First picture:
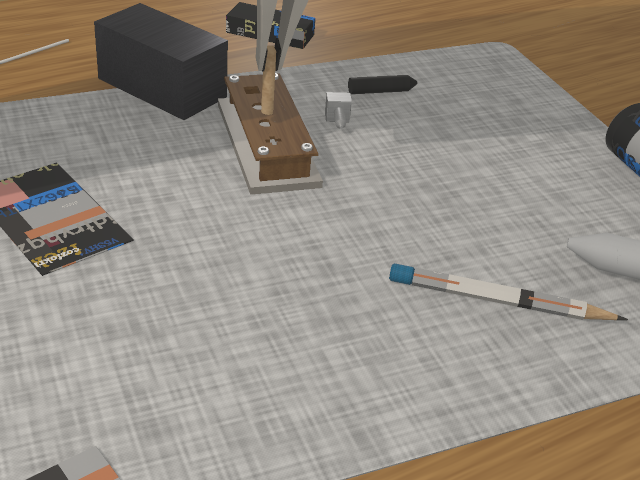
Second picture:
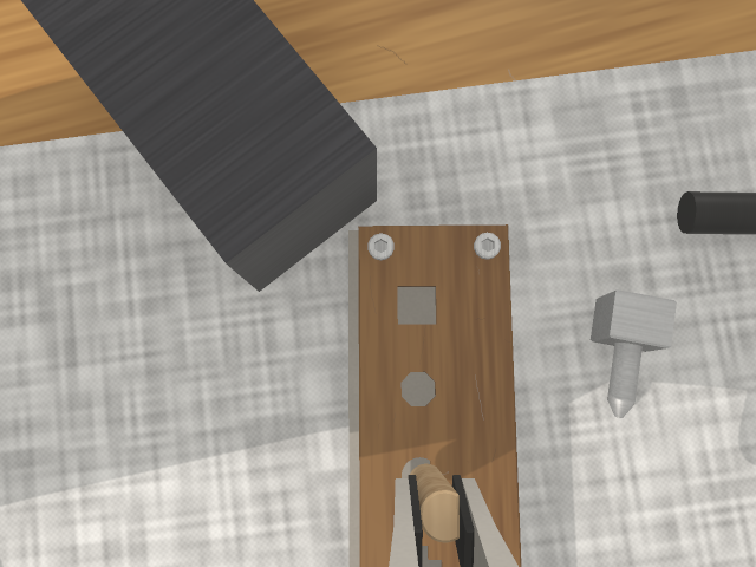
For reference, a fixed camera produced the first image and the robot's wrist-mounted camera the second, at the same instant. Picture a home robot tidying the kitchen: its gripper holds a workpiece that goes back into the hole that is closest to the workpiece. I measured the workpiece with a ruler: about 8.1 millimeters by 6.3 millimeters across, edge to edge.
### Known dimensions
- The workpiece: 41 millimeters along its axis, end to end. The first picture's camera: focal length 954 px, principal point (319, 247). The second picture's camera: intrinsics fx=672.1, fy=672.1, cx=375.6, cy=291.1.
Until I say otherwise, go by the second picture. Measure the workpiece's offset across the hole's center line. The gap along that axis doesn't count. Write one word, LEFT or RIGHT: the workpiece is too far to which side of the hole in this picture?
RIGHT
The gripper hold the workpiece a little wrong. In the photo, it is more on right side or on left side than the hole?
Right side
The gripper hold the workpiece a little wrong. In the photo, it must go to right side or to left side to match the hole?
Left side
